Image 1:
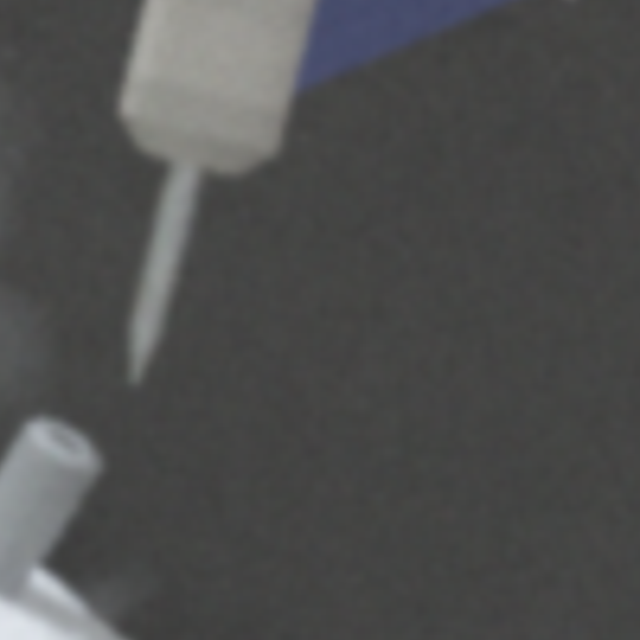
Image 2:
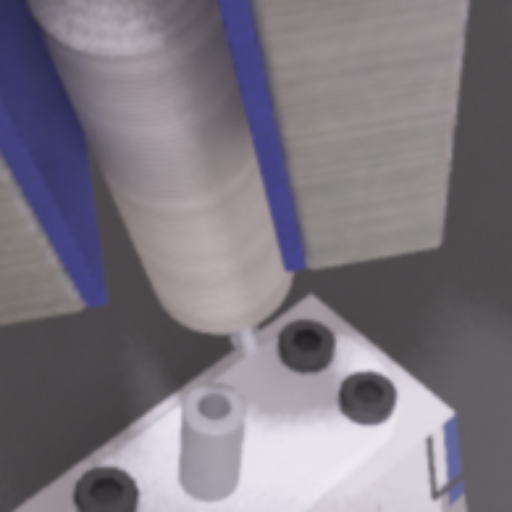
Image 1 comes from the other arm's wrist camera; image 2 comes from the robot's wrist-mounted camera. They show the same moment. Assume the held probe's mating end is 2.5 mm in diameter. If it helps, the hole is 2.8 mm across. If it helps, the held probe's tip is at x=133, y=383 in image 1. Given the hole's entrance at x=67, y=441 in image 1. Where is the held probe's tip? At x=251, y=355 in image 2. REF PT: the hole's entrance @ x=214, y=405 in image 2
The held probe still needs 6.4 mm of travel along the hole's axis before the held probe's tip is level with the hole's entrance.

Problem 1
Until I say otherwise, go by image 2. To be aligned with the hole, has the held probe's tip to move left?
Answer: yes
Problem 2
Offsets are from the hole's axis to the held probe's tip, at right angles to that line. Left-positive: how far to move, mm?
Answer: 2.8 mm
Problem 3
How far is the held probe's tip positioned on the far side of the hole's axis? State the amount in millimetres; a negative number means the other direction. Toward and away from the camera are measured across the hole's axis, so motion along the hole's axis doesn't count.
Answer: 0.9
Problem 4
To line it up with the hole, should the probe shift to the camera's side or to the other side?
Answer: the camera's side
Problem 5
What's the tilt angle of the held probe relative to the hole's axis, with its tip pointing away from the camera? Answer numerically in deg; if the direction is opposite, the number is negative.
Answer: 16
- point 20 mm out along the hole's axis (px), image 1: x=224, y=189
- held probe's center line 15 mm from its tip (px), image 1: x=190, y=159
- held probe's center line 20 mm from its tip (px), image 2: x=216, y=249
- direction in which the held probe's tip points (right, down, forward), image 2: [0.00, 0.33, 0.95]
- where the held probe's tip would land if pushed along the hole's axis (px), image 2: x=247, y=399
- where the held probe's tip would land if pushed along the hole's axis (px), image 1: x=83, y=463
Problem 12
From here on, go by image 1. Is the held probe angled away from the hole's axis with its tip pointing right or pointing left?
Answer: right
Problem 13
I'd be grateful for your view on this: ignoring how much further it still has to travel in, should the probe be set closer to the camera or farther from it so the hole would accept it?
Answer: farther
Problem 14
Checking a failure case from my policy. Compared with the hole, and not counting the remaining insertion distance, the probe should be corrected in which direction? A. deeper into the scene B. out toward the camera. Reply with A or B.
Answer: A
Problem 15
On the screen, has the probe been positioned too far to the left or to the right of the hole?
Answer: It has been positioned too far to the right.
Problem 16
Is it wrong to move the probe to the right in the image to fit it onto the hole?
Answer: Yes
